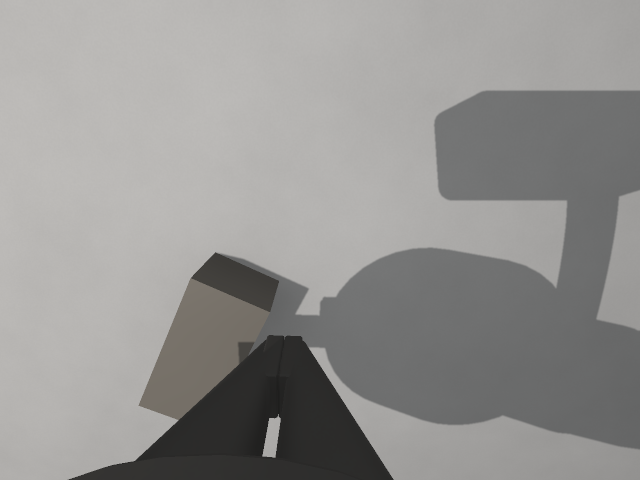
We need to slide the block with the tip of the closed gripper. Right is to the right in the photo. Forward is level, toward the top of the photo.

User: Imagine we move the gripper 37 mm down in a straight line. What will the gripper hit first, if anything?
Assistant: The block
